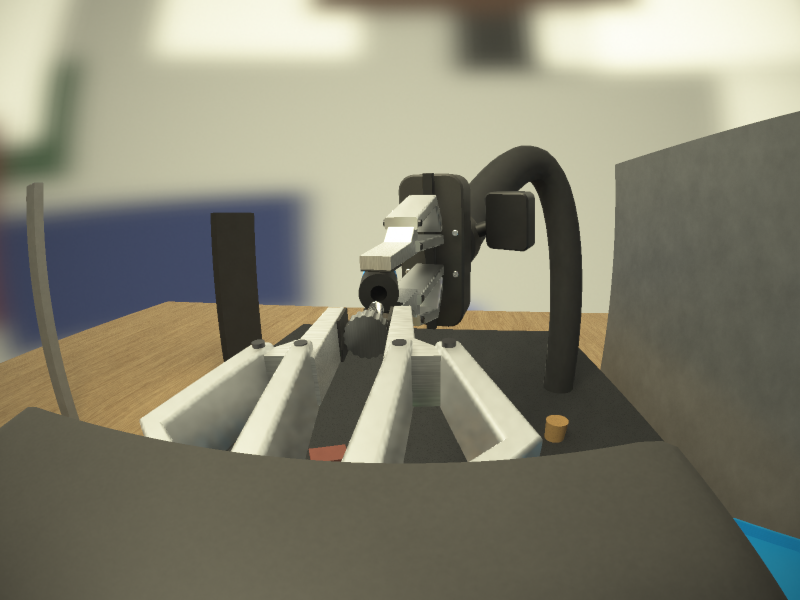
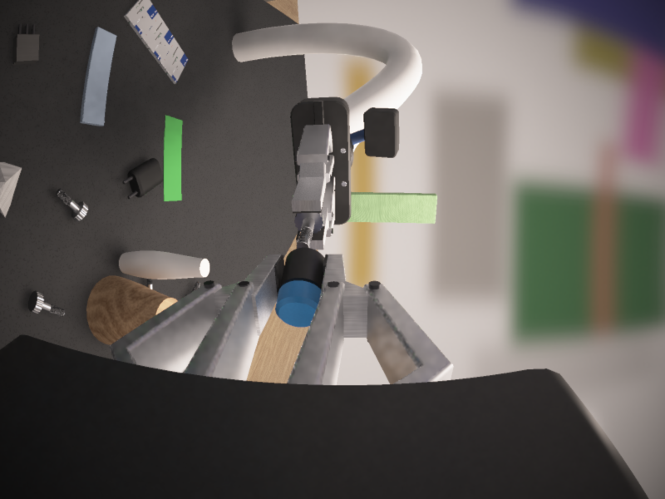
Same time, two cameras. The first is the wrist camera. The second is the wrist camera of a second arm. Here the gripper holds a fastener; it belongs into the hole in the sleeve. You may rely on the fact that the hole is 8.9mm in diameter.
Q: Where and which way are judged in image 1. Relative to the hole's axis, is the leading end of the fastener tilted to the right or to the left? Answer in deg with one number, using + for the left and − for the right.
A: -5
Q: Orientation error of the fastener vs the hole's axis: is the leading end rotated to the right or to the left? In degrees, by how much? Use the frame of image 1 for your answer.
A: right, 5°
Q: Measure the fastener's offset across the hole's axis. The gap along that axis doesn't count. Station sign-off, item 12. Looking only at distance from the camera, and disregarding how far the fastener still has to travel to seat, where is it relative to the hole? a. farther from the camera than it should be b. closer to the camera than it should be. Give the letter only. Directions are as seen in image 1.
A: a
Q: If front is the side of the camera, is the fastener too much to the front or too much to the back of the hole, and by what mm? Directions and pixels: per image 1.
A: Too much to the back, 3.5 mm.
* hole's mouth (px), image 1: (378, 293)
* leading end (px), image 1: (376, 308)
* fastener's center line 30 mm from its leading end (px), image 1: (368, 331)
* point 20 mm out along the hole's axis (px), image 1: (377, 305)
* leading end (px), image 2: (302, 247)
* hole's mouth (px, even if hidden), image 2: (305, 263)
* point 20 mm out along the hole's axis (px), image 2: (309, 240)
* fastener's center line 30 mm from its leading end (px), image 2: (308, 222)
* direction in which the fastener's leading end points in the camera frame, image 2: [-0.05, 0.56, -0.83]
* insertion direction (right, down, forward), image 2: [-0.03, 0.63, -0.78]
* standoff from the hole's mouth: 14.6 mm
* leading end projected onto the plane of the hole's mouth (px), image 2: (299, 264)
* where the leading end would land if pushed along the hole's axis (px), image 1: (377, 299)
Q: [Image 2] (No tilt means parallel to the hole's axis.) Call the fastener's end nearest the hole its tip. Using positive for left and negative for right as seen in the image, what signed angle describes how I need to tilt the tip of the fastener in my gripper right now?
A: -2°
